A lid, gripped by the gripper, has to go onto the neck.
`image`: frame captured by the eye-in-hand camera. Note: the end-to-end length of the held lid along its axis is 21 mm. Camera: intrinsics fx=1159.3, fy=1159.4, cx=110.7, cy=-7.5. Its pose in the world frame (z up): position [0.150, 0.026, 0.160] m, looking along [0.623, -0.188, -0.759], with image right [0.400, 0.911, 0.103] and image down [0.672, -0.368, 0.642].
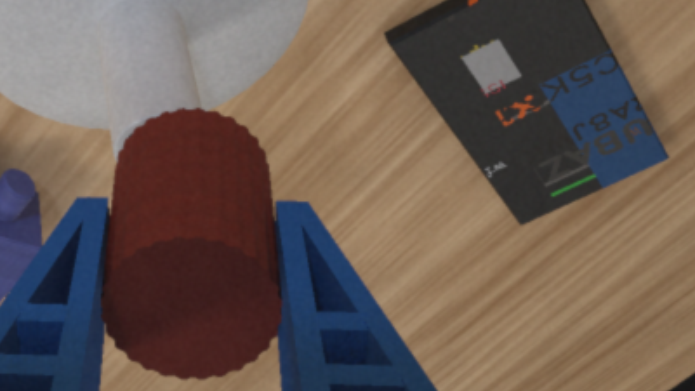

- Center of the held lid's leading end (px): (192, 173)
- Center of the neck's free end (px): (161, 148)
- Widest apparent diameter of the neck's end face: 96 px
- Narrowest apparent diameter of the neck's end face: 64 px
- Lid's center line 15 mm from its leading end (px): (191, 268)
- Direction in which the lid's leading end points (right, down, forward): [0.07, -0.43, 0.90]

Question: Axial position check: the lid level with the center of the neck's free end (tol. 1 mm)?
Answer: No
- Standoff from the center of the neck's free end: 9.2 mm
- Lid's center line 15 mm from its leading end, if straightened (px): (217, 298)
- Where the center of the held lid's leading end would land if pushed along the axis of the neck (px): (178, 109)

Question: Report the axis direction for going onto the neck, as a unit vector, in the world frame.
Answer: [0.00, 0.00, -1.00]

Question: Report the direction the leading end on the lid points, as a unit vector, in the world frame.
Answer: [0.30, 0.05, -0.95]

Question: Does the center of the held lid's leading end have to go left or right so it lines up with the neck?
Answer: Left

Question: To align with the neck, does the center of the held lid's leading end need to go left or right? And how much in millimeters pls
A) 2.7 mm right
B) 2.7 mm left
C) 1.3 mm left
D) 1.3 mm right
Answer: B

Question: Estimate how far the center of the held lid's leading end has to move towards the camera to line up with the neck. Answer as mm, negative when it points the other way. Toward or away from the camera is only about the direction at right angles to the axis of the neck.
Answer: -5.7

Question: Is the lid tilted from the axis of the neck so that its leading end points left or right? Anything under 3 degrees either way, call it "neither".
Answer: Right

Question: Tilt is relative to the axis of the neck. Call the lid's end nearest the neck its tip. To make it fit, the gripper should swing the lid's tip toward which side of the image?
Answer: Left

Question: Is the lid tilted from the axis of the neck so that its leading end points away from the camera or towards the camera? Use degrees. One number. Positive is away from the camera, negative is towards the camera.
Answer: 16

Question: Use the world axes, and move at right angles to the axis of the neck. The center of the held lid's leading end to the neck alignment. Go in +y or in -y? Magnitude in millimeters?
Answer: 4.0 mm -y

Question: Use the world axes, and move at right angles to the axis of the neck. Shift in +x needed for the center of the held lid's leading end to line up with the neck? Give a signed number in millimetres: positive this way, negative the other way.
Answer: 4.8
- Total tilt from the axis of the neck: 18 degrees
